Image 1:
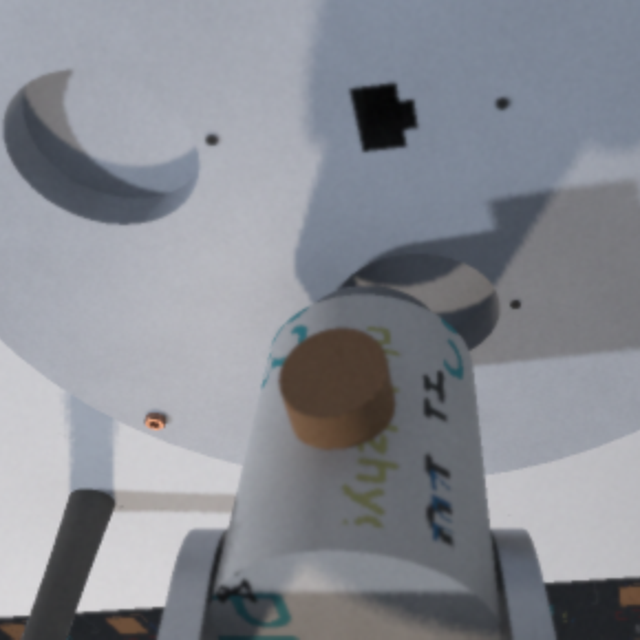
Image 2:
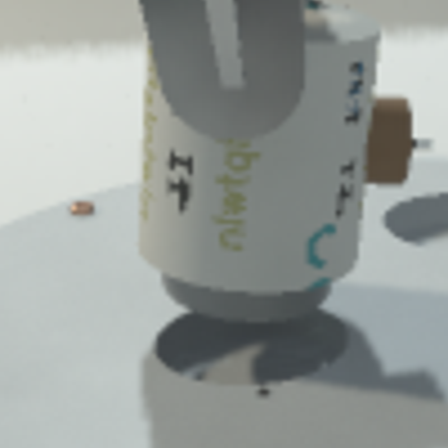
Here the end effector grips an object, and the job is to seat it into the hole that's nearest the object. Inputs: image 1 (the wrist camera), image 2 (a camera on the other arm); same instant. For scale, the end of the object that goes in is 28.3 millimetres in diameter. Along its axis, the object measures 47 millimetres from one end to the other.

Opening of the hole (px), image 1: [416, 312]
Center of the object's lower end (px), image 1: [371, 340]
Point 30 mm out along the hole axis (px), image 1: [424, 472]
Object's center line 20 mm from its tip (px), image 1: [365, 438]
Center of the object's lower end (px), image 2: [246, 288]
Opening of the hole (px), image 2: [252, 339]
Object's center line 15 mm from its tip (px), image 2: [252, 204]
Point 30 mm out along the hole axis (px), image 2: [246, 166]
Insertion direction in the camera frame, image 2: [-0.03, 0.93, 0.37]
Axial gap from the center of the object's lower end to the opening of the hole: 5.3 mm
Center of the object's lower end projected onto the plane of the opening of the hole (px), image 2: [247, 316]
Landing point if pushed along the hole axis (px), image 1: [372, 316]
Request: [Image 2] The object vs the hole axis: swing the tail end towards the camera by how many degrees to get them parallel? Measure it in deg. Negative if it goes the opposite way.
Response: 1
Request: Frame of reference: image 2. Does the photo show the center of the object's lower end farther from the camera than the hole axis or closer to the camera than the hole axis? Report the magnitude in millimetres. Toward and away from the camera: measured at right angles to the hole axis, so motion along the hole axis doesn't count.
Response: 8.5 mm farther
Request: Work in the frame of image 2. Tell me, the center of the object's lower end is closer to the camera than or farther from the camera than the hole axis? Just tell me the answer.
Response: Farther
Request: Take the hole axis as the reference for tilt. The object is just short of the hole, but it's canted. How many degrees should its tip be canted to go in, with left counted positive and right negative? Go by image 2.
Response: -6°
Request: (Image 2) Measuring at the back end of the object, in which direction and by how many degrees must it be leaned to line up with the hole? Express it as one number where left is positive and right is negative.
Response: +6°
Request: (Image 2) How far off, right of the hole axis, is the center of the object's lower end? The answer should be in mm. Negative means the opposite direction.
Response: -0.7
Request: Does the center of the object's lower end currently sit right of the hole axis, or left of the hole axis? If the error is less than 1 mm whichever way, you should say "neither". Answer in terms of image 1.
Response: Left
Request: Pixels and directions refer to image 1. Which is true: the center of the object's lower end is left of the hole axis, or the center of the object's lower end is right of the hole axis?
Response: Left
